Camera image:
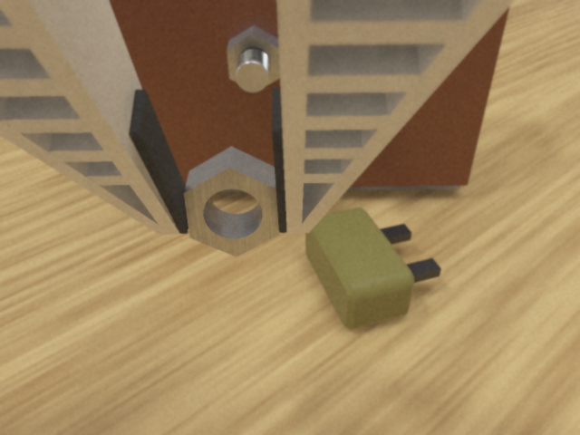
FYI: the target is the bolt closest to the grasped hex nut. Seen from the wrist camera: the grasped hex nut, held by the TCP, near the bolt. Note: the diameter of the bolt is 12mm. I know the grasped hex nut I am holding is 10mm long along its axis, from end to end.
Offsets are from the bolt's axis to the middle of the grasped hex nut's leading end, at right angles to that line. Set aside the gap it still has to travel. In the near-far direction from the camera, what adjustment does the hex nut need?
Move it farther from the camera.

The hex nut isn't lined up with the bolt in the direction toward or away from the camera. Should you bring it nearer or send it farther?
Farther

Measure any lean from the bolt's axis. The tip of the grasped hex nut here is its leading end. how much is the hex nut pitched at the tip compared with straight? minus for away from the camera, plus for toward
-5°

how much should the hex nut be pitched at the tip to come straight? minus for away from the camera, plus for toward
+5°
